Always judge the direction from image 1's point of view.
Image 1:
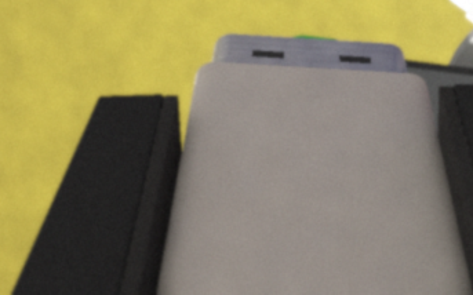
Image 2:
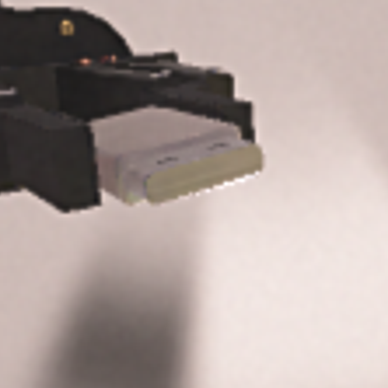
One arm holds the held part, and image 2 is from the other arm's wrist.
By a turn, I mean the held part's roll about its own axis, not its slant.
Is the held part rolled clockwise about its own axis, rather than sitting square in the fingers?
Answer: Yes
